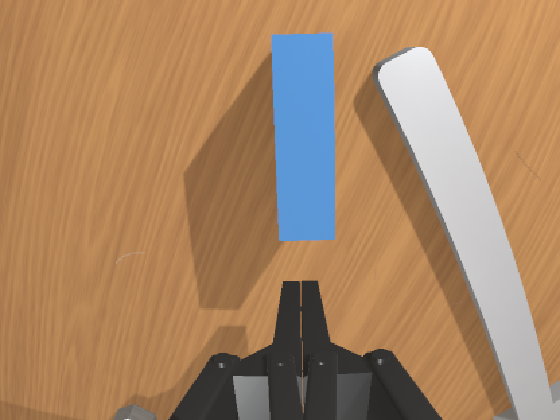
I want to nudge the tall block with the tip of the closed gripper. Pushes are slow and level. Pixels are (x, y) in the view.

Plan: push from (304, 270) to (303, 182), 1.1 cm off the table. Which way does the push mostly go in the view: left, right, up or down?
up

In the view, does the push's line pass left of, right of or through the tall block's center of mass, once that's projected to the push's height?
Through it

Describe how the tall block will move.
It slides along with almost no turn.
